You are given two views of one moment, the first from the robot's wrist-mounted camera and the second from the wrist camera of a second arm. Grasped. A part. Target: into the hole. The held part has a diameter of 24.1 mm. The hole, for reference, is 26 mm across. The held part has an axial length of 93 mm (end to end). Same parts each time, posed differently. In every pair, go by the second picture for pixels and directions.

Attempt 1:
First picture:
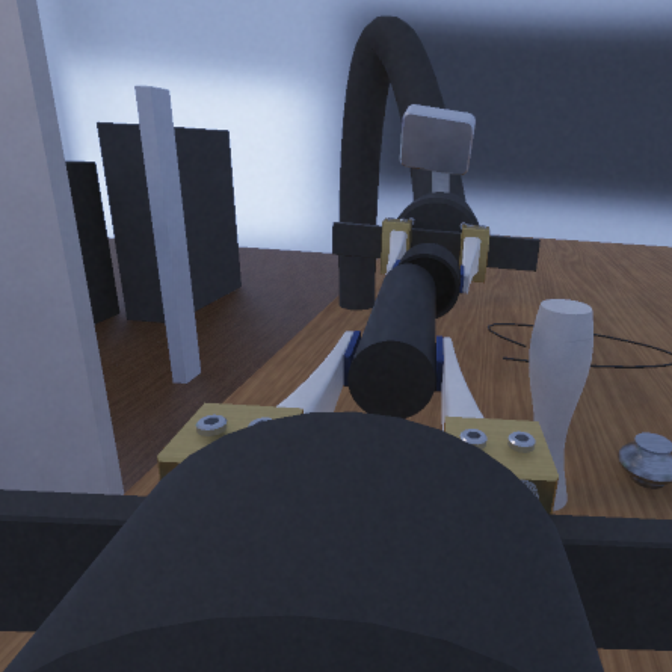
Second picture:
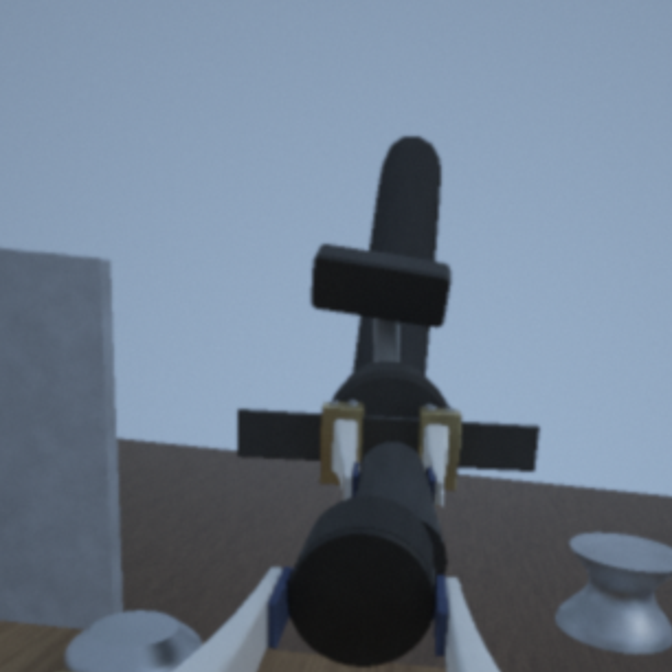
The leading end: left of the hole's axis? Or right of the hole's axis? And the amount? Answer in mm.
Right, 7 mm
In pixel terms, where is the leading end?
(398, 561)
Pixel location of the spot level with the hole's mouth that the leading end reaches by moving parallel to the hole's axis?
(398, 563)
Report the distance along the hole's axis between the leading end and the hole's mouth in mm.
1 mm

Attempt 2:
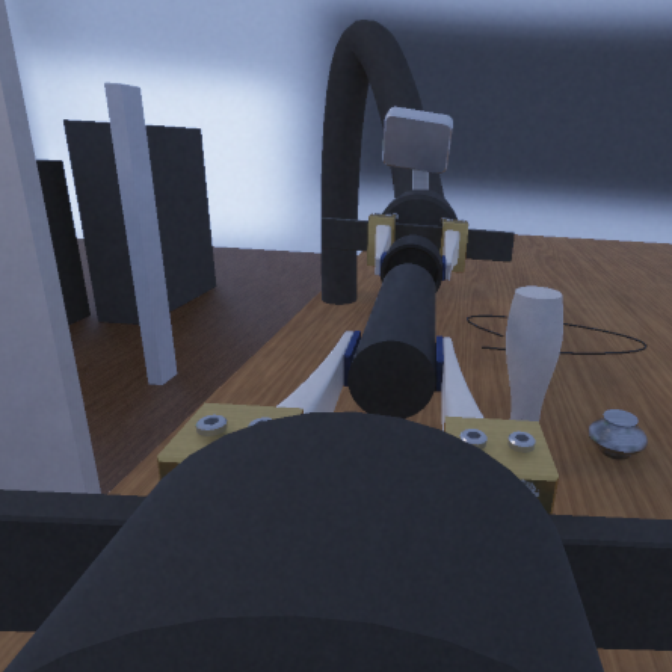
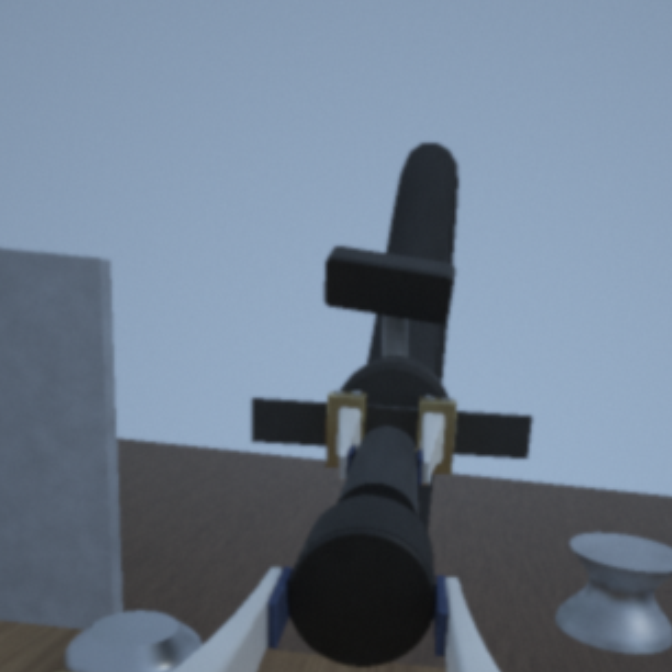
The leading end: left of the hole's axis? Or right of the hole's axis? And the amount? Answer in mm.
0 mm
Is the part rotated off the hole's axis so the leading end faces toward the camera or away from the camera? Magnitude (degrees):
0°
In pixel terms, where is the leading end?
(375, 524)
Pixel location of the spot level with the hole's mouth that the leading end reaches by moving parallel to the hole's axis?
(369, 557)
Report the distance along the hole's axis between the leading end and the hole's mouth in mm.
27 mm
